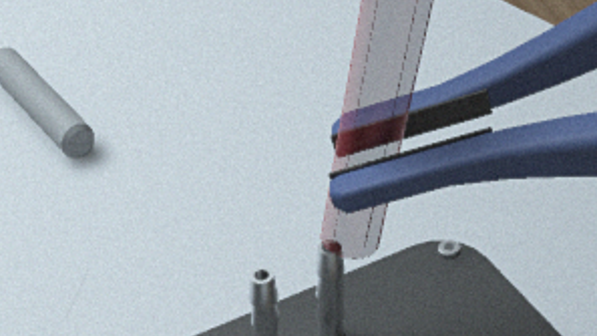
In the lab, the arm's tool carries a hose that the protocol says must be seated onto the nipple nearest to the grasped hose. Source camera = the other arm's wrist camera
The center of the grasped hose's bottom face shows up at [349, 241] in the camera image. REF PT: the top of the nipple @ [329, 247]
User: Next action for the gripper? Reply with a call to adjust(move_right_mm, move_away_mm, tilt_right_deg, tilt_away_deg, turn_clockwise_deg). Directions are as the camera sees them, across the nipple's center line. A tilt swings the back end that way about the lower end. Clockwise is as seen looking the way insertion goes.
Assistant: adjust(-3.4, -0.2, -10, -4, 0)

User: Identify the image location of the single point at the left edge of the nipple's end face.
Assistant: [317, 247]

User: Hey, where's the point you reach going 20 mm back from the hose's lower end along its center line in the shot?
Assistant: [370, 135]

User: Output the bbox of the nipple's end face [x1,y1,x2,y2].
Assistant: [317, 239, 341, 255]

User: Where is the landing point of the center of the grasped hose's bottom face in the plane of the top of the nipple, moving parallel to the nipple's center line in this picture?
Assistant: [349, 246]

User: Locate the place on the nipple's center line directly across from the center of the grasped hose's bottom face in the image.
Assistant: [329, 242]
